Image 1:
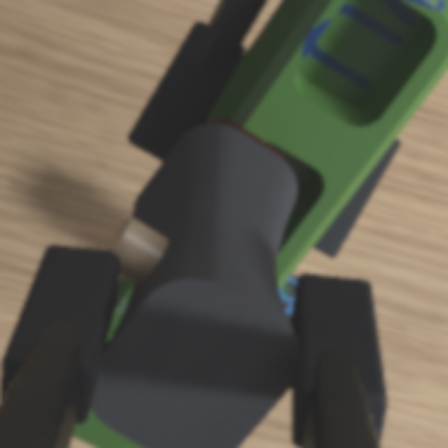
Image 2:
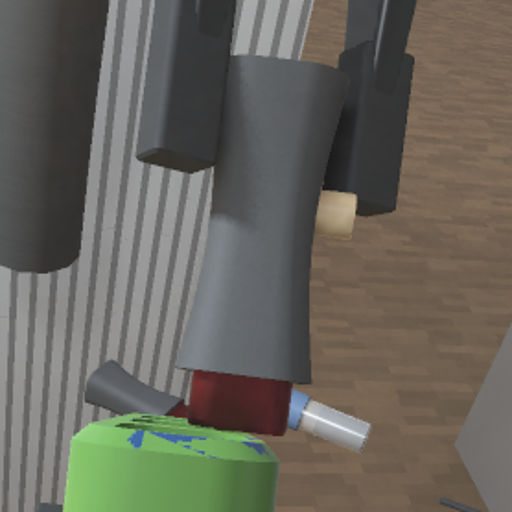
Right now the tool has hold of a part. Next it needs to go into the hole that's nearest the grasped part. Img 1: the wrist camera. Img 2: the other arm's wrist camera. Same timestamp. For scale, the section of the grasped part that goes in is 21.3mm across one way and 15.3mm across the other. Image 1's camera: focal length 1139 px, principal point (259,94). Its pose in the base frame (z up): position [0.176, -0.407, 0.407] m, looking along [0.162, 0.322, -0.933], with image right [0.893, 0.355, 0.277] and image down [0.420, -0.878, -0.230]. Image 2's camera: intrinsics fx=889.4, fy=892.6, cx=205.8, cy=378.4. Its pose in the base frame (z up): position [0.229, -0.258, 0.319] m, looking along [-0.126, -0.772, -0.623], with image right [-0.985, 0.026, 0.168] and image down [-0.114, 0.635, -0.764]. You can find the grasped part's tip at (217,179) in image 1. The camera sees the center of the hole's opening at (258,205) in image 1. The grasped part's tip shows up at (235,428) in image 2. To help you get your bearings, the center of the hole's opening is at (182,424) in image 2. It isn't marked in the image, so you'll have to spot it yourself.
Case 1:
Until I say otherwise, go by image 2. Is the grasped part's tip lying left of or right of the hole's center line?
Right
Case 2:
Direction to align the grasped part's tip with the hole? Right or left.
Left
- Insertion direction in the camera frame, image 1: [0.02, -0.40, 0.92]
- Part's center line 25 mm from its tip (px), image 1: (207,255)
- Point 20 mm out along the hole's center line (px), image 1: (255,269)
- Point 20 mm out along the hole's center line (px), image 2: (196,299)
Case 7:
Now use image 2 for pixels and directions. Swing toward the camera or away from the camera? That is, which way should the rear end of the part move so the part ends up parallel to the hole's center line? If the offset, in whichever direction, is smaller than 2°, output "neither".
neither
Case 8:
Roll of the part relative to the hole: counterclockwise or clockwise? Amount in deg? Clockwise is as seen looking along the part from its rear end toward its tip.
2.7° clockwise
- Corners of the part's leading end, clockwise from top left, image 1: (215,109), (288,157), (218,245), (146,200)
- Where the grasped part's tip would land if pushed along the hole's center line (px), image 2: (235,430)
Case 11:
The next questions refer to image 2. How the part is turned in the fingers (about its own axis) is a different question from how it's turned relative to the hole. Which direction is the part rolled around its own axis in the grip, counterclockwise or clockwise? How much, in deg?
28.5° clockwise
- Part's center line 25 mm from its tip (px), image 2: (255,271)
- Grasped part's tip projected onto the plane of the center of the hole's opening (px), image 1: (217,178)
